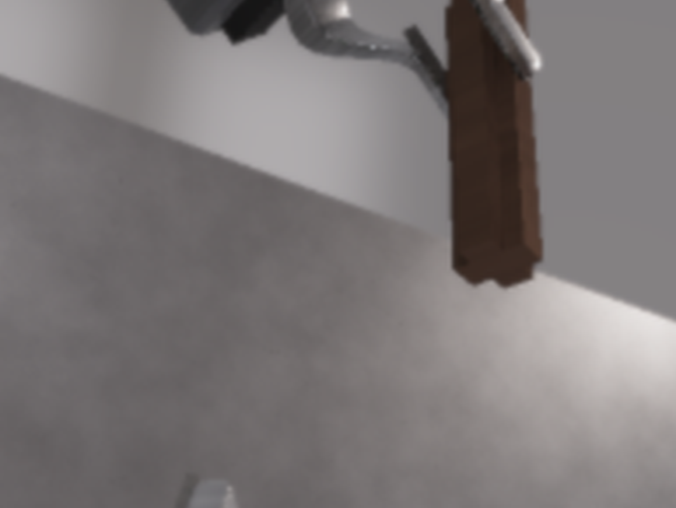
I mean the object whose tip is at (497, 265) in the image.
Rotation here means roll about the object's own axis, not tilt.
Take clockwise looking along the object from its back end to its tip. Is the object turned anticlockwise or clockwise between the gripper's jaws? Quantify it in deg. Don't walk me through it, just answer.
Anticlockwise, 15.1°
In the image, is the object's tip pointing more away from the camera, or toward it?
Toward
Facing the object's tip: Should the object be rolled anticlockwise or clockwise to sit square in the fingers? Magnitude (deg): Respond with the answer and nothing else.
Anticlockwise, 15.1°
